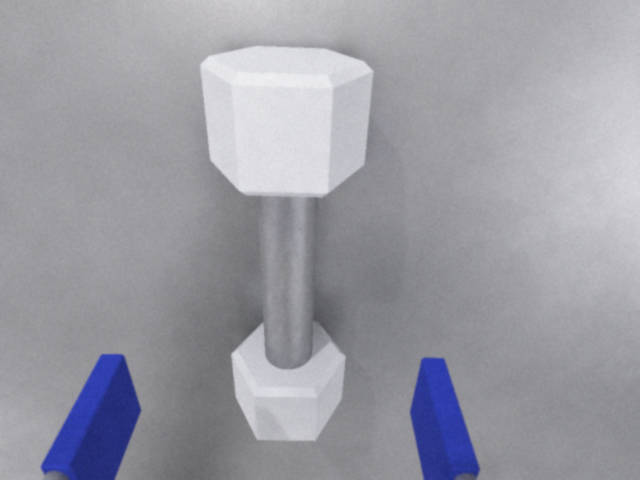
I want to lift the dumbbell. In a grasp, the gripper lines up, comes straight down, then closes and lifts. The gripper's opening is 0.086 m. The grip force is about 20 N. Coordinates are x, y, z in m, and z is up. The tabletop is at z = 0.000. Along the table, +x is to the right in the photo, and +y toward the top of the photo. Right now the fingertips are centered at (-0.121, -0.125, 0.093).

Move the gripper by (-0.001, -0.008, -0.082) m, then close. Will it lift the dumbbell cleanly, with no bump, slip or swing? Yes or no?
Yes

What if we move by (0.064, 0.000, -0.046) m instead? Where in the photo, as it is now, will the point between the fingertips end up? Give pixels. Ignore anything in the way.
(447, 288)

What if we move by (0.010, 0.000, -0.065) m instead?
(310, 261)

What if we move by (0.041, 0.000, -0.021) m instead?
(396, 333)

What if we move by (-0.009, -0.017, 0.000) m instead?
(251, 419)
